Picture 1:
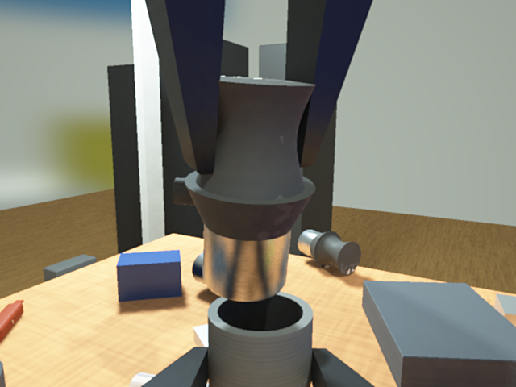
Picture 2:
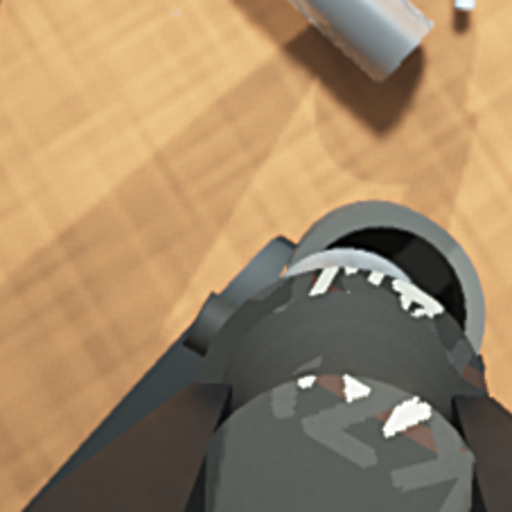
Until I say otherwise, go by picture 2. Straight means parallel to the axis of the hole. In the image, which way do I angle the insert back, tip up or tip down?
Tip down

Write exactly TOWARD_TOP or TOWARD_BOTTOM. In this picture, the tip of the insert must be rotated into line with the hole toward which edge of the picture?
TOWARD_BOTTOM

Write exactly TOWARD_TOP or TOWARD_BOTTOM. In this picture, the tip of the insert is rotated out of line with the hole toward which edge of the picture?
TOWARD_TOP

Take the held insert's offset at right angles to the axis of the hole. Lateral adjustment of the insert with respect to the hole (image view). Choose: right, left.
Right

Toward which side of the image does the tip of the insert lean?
Right

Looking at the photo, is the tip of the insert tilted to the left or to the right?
To the right.

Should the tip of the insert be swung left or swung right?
It should be swung left.

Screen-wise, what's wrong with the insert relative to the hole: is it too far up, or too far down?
It's too far down on the screen.
